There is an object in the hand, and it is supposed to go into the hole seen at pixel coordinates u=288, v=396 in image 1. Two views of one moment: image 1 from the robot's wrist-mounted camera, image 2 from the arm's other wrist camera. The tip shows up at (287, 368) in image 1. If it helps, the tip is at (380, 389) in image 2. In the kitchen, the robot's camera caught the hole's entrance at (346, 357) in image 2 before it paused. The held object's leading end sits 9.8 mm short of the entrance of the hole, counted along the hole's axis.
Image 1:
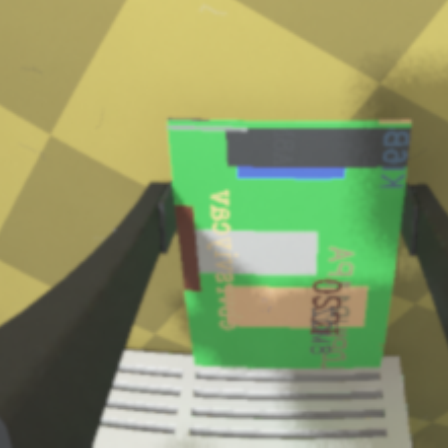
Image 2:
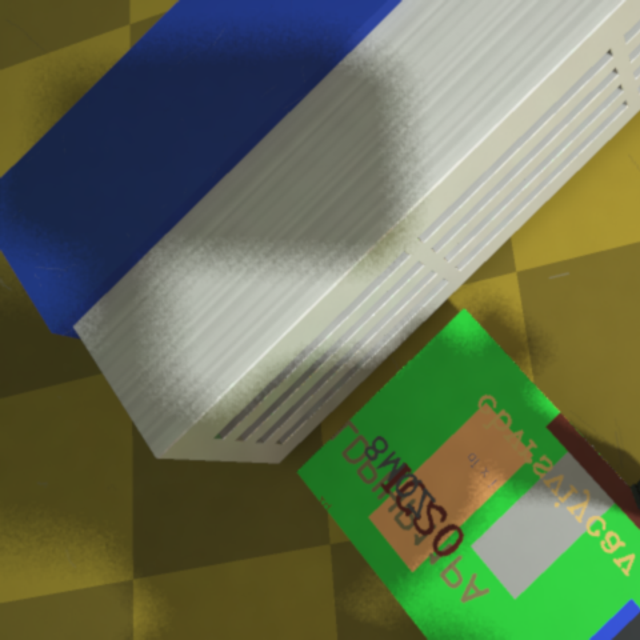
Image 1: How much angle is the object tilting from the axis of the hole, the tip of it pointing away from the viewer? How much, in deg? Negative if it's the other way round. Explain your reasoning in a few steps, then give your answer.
If it were straight, the object would be seen about 33° from end-on
It's seen about 38° from end-on
Its tail end leans 38 - 33 = 5° away from the viewer, so its tip points toward the viewer
Answer: -5

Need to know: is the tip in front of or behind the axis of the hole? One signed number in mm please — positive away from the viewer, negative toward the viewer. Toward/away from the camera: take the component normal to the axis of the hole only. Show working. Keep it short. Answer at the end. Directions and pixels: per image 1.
Image 1: tip at (287, 368), hole at (288, 396)
Image 2: tip at (380, 389), hole at (346, 357)
Let g be the gap along the axis, d the offset away from image 1's camera, and s the offset to the right in image 1
s ≈ -0.2 mm
In image 1 it looks 8.5 mm out along the axis: 0.51 g + 0.86 d = 8.5
In image 2 it looks 10.4 mm out along the axis: 0.88 g + 0.45 d + 0.14 s = 10.4
Solving: g = 9.8 mm, d = 4.1 mm
Answer: 4.1

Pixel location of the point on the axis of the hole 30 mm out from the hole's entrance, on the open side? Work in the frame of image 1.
(288, 341)

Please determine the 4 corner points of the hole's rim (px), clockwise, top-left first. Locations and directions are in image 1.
(193, 388), (382, 390), (382, 397), (193, 396)

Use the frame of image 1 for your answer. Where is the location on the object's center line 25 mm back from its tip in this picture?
(287, 312)

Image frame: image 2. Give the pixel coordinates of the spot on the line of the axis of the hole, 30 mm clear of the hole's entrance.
(424, 455)

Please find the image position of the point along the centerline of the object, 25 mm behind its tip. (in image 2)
(449, 471)

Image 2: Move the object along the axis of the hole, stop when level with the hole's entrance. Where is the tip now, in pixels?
(356, 360)

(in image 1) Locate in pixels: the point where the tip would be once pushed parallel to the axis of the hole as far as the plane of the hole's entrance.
(287, 385)
